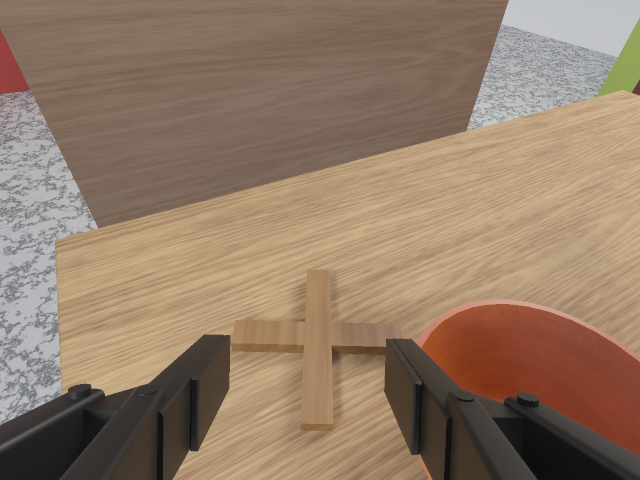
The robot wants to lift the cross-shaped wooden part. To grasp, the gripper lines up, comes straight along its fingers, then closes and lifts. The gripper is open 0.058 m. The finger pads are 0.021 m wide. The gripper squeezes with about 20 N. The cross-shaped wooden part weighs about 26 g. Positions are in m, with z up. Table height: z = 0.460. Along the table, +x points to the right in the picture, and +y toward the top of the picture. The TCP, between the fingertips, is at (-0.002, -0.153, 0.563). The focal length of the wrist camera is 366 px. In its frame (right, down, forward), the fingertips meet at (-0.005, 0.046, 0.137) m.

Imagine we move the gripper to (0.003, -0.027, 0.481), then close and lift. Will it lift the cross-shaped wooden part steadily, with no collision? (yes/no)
no

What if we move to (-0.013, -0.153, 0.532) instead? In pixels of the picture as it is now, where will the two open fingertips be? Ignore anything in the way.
(215, 398) and (349, 401)

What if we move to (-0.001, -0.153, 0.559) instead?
(234, 367) and (385, 370)

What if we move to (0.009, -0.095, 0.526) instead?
(277, 299) and (380, 302)

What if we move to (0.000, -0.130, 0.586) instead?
(238, 275) and (391, 279)

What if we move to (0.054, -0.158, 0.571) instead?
(385, 365) and (548, 369)

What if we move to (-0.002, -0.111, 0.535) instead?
(252, 315) and (365, 317)

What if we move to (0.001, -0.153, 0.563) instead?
(238, 362) and (393, 365)
